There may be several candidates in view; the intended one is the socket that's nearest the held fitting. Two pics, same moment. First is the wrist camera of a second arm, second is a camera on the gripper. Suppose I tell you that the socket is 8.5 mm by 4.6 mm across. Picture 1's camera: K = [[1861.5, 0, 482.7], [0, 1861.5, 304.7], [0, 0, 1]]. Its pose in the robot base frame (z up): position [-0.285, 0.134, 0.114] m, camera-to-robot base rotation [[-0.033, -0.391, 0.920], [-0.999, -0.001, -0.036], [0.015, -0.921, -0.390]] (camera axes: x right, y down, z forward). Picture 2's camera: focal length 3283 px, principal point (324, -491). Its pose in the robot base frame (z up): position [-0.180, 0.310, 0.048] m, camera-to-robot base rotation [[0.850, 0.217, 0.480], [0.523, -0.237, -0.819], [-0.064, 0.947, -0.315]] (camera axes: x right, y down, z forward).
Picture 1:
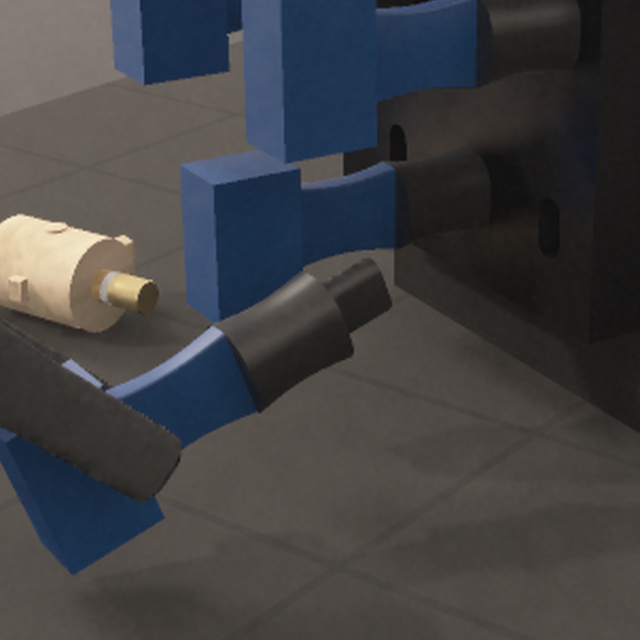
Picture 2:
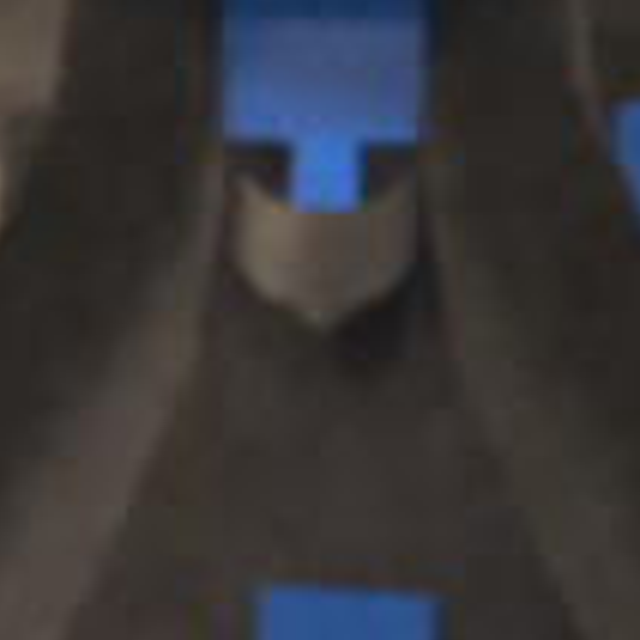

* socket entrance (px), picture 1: (548, 228)
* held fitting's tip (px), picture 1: (379, 282)
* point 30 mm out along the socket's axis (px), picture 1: (349, 275)
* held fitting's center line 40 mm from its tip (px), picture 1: (93, 453)
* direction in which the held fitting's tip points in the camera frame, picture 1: [0.79, -0.49, 0.38]
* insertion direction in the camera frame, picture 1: [0.82, -0.21, 0.53]
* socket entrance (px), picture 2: (369, 322)
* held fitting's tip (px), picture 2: (324, 269)
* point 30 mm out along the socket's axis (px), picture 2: (367, 278)
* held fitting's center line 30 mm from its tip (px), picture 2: (325, 30)
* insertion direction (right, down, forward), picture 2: [0.02, 0.32, 0.95]
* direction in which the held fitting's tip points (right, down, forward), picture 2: [0.00, 0.60, 0.80]
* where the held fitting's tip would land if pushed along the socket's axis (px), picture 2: (332, 310)
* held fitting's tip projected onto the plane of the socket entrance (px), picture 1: (560, 239)
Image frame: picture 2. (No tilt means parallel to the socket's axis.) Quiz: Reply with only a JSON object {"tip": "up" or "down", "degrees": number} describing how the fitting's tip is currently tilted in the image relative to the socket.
{"tip": "down", "degrees": 18}
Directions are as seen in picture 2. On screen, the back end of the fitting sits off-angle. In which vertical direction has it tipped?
Up
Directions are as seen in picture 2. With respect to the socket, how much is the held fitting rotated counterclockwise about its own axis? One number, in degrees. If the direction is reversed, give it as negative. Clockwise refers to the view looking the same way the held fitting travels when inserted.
3
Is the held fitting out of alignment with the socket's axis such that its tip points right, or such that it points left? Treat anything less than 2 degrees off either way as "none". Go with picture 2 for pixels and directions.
none
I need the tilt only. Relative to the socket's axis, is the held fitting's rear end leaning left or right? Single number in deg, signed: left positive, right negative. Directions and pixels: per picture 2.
-1
